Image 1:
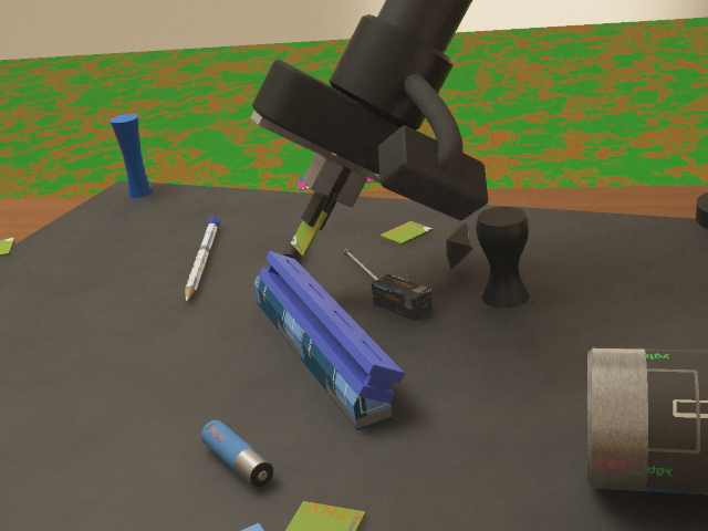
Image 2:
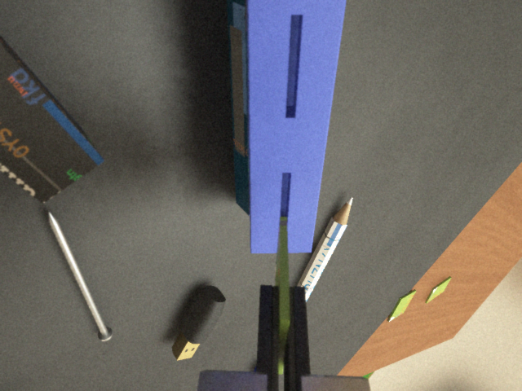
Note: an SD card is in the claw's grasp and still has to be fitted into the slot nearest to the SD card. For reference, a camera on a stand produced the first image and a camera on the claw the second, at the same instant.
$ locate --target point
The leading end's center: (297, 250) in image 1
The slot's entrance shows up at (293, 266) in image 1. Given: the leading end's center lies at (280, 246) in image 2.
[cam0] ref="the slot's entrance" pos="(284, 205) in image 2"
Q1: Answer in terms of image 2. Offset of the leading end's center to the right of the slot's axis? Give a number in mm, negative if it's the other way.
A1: -2.4
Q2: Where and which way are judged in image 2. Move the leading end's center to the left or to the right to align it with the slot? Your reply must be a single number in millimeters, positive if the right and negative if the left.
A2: 2.4
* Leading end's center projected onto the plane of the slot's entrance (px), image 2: (278, 222)
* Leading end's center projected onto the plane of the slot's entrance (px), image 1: (291, 263)
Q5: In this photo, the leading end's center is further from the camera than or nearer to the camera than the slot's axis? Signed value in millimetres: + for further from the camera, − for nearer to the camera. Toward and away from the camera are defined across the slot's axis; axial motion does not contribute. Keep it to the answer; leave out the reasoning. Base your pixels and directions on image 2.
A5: 7.0
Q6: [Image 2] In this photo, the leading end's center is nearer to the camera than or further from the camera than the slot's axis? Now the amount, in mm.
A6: Further, 7.0 mm
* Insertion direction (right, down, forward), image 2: [-0.03, -0.66, 0.75]
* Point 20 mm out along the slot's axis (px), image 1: (305, 239)
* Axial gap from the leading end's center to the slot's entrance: 10.0 mm
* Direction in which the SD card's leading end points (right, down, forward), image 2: [0.03, -0.64, 0.77]
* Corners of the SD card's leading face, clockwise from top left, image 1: (290, 243), (293, 244), (305, 257), (302, 256)
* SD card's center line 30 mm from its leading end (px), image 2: (281, 341)
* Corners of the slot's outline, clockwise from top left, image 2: (282, 172), (291, 172), (286, 233), (279, 233)
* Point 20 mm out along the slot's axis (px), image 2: (290, 256)
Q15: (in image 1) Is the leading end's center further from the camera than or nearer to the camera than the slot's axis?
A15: Further
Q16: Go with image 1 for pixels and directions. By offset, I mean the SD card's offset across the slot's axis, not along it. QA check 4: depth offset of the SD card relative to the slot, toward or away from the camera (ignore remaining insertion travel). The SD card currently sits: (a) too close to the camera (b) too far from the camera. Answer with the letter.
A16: b
